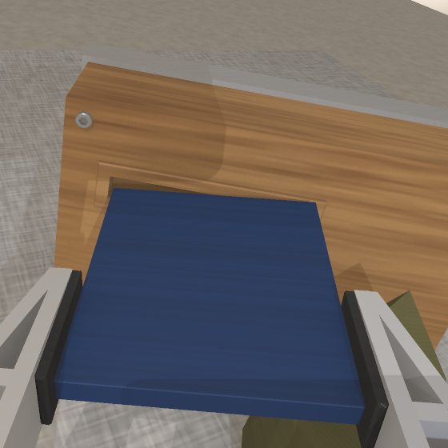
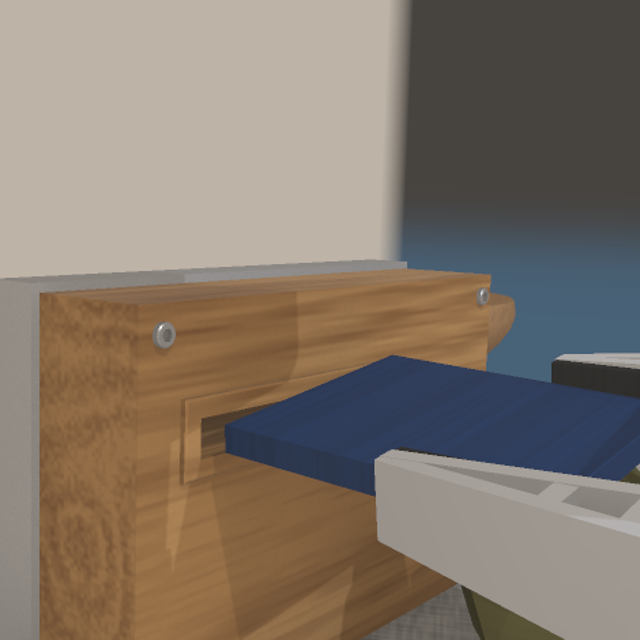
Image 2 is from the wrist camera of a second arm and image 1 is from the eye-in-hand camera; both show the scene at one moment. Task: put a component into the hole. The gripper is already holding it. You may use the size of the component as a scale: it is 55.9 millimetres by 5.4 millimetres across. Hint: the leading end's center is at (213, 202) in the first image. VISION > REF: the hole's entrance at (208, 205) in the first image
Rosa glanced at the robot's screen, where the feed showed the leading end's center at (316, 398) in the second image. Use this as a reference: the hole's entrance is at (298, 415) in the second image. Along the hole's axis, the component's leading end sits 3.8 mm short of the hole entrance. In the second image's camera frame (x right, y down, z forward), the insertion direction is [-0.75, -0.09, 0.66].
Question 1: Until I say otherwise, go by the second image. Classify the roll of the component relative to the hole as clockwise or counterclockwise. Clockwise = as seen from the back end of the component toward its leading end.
Counterclockwise
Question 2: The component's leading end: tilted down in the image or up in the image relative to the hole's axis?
Up
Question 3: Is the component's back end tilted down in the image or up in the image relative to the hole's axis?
Down
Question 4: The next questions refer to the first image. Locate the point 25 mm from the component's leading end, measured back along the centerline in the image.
(211, 265)
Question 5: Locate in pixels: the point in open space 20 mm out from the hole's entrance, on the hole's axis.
(206, 250)
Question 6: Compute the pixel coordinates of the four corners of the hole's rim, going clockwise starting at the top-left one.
(110, 176), (310, 212), (302, 232), (107, 198)
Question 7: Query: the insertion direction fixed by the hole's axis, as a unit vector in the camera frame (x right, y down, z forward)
[0.06, -0.48, 0.88]
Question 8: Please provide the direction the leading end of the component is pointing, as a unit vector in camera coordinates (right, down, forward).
[0.06, -0.51, 0.86]
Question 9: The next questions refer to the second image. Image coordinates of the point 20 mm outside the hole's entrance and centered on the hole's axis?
(382, 432)
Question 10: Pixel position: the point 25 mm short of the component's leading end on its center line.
(426, 423)
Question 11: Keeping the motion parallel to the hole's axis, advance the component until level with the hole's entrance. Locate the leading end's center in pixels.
(301, 395)
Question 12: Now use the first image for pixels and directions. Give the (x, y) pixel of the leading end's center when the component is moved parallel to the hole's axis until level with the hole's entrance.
(213, 194)
